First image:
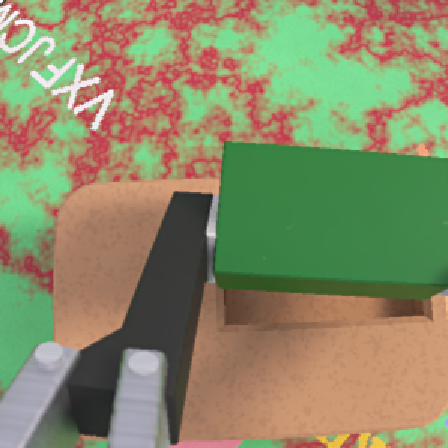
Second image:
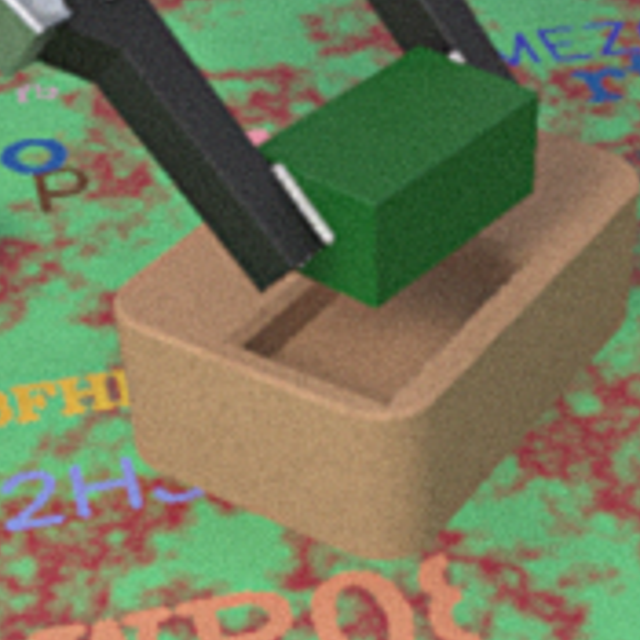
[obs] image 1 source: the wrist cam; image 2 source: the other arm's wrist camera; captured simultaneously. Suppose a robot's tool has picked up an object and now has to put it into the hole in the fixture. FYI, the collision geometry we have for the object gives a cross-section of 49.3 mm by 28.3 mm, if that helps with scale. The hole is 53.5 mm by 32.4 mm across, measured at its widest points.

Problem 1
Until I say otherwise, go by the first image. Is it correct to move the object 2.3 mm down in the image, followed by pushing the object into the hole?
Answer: No. Turn the object 6° counterclockwise, as seen from its back end. Then make that move, and slide it straight in.

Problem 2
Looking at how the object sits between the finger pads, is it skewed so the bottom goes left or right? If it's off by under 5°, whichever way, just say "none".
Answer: none
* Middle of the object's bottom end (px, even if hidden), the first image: [326, 236]
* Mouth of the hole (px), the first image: [323, 259]
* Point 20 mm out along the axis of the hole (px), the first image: [332, 243]
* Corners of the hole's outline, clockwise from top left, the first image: [221, 204], [415, 198], [425, 314], [224, 324]
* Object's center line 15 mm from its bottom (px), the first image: [333, 220]
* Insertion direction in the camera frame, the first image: [-0.04, 0.25, 0.97]
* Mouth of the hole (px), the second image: [386, 296]
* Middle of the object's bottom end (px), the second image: [398, 224]
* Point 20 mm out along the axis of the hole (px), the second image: [385, 208]
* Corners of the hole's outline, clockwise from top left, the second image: [238, 339], [389, 209], [524, 256], [383, 396]
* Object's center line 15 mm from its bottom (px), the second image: [398, 153]
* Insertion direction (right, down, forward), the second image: [-0.04, 0.70, 0.71]
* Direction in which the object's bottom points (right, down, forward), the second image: [-0.04, 0.70, 0.71]
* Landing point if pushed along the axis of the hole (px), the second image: [399, 298]
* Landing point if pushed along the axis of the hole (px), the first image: [319, 250]

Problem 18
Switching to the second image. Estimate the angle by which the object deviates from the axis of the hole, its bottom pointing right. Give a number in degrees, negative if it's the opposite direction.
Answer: 0
